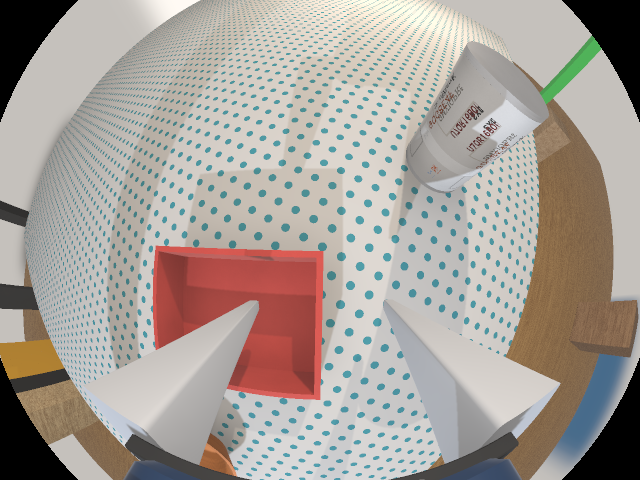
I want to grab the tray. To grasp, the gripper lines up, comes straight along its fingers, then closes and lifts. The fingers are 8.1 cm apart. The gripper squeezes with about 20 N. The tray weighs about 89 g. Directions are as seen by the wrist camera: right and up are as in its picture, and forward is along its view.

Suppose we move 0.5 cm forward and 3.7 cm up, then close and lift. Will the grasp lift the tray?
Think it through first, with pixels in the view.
Open fingertips: [259, 247] and [383, 246]
Their height above the table: 3.1 cm
Way in: a finger hits the tray at [255, 254].
Answer: No

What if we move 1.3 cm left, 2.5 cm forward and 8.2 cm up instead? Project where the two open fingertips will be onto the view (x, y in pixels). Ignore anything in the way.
[252, 188] and [357, 186]

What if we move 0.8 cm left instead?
[248, 304] and [372, 304]
